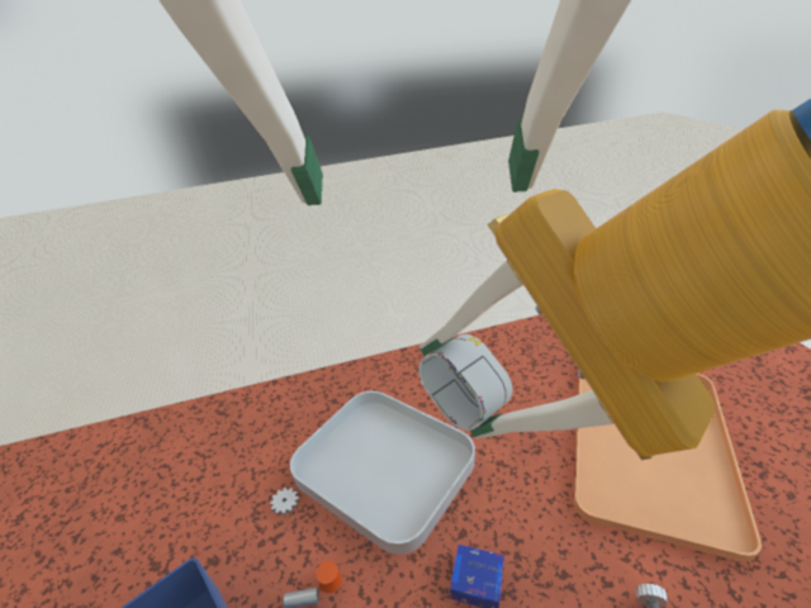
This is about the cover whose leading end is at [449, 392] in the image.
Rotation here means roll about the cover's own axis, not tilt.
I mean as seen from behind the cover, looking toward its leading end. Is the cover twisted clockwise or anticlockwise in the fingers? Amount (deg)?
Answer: clockwise, 8 degrees
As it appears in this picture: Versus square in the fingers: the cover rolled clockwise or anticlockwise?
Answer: anticlockwise
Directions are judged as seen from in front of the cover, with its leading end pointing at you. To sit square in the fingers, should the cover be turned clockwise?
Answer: yes
